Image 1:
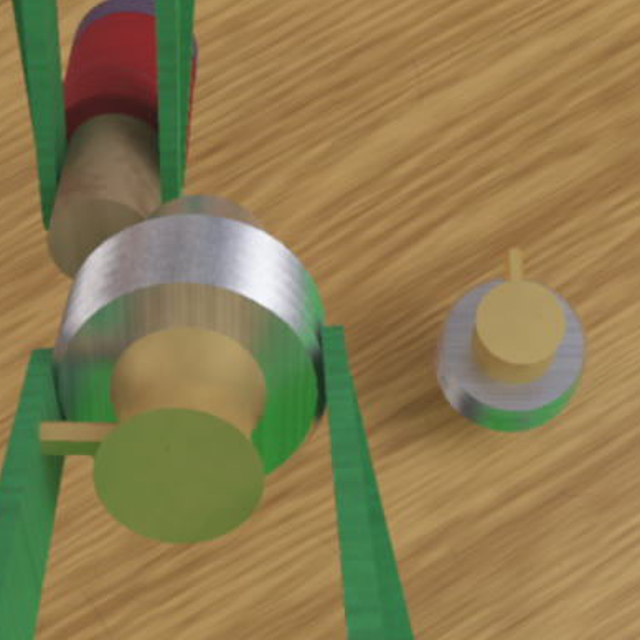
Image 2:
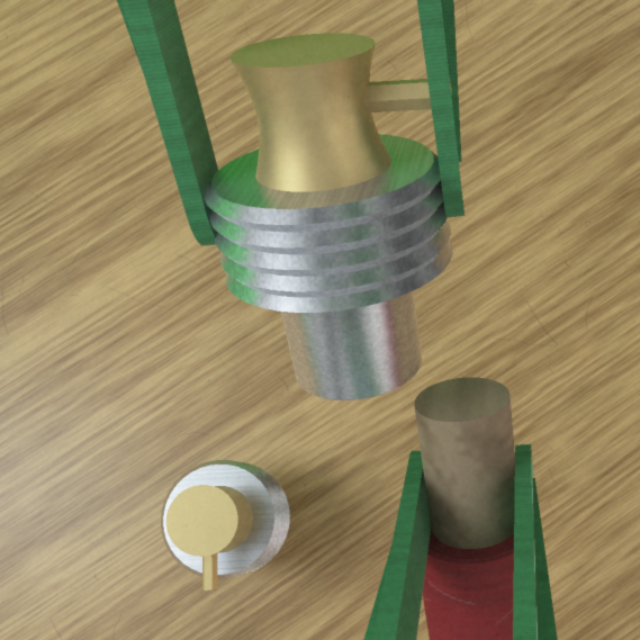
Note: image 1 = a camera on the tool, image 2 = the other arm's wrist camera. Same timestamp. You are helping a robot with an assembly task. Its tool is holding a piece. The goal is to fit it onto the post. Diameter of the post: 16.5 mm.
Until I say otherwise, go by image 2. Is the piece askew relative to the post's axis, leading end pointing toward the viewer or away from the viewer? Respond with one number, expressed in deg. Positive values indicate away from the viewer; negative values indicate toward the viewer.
5.6
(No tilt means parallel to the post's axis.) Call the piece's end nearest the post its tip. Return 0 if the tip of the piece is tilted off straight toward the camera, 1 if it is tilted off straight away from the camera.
1
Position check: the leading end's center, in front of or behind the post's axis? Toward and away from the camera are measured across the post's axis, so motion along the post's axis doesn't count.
In front
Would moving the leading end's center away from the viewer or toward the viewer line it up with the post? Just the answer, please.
Away
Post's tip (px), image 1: (101, 244)
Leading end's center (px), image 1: (203, 257)
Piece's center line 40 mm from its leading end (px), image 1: (184, 425)
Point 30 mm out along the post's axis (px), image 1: (78, 372)
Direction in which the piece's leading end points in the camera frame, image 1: [0.02, -0.49, 0.87]
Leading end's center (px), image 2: (359, 367)
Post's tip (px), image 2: (462, 398)
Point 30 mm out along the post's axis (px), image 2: (443, 228)
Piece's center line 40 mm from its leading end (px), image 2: (316, 122)
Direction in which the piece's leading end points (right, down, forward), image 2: [0.06, 0.83, 0.55]
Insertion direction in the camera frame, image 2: [0.07, 0.88, 0.47]
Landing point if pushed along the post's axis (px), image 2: (367, 415)
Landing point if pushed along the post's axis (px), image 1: (205, 222)
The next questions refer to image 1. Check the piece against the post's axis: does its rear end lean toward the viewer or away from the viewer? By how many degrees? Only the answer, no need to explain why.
Toward, 5.4°
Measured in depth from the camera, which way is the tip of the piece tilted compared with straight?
Away from the camera
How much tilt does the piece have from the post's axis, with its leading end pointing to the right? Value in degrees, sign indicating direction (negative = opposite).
1.6
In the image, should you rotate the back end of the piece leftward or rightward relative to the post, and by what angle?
Rightward, 1.6°
